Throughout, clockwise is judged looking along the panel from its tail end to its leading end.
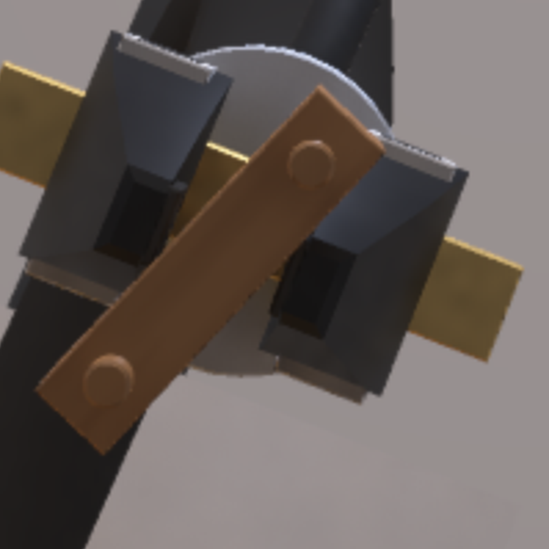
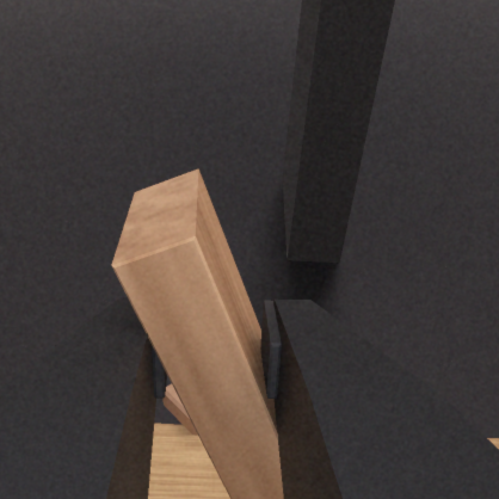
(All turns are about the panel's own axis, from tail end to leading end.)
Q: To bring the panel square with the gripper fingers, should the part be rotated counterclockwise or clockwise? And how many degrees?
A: clockwise, 21°

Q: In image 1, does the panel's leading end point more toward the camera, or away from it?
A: toward
